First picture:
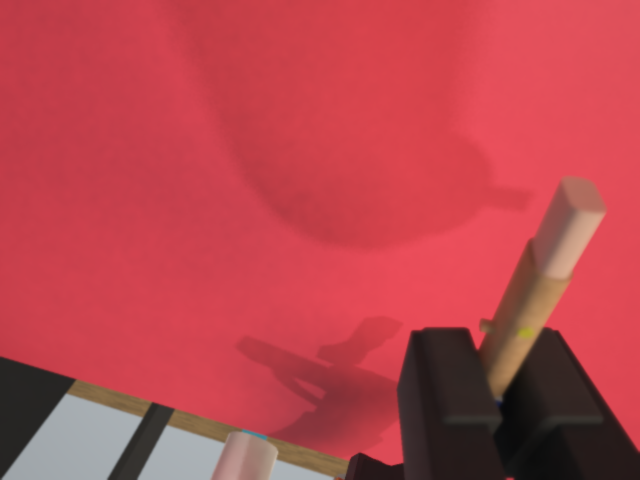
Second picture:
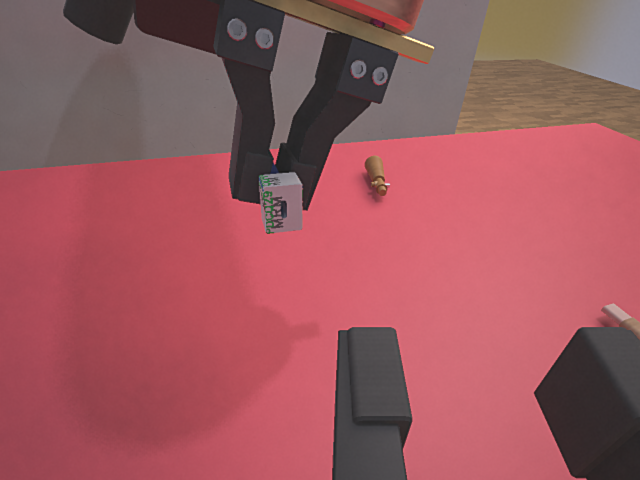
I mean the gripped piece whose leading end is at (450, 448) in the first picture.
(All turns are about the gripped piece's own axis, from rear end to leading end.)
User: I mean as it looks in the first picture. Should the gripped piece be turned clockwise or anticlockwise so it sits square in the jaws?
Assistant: Anticlockwise
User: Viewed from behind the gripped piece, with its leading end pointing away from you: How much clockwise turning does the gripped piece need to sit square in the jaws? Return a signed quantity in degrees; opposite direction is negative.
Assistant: -16
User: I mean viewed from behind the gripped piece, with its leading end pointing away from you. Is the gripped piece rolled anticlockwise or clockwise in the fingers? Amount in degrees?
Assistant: 16 deg clockwise
